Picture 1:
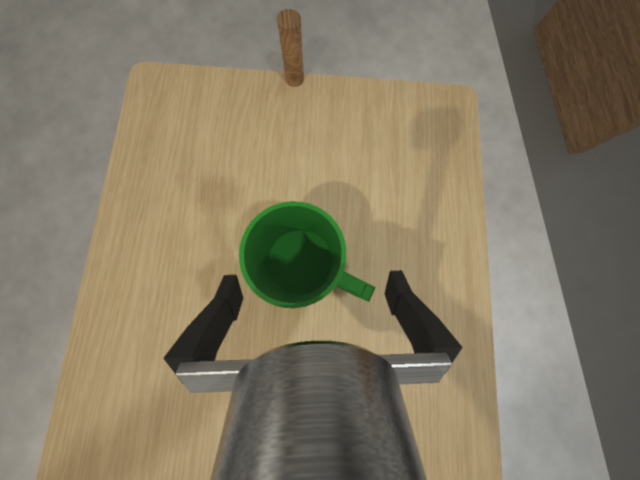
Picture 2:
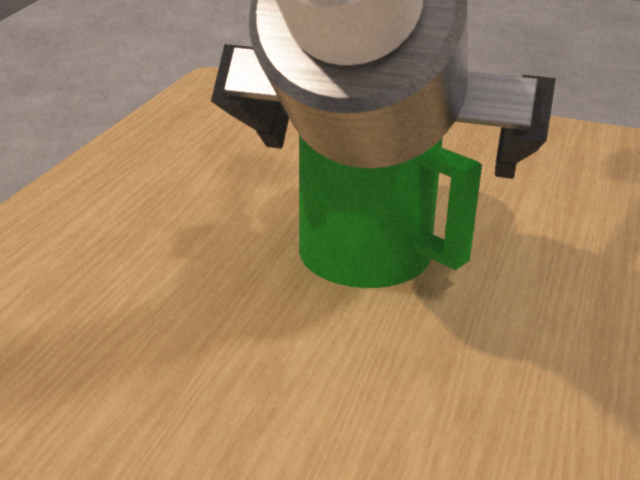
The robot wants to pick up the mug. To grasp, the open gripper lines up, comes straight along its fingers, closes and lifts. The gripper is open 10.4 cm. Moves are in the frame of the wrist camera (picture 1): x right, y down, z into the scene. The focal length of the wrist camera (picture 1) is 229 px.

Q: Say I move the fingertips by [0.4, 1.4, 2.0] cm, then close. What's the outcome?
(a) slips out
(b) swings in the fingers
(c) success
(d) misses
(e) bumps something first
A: a
